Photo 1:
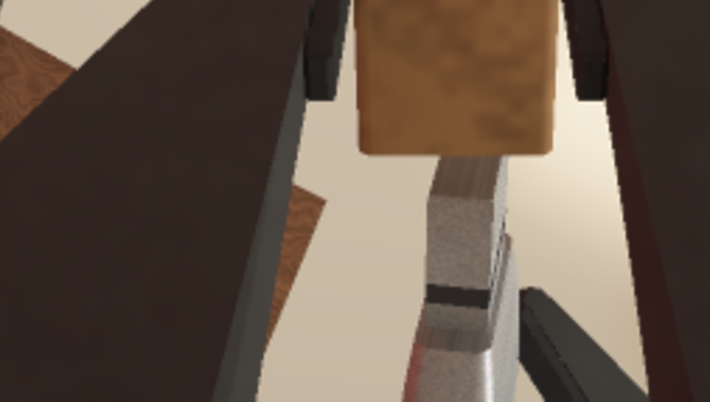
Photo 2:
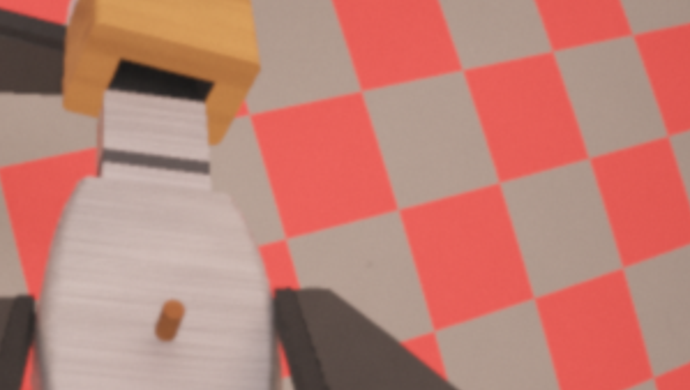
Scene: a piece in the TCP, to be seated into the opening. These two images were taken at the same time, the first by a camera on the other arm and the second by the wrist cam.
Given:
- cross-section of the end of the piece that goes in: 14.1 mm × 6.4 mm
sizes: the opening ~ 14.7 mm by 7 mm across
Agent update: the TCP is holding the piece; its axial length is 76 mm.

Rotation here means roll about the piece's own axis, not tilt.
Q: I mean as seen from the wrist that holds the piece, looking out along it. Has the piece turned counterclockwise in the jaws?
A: no
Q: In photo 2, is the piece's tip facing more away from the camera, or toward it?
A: away
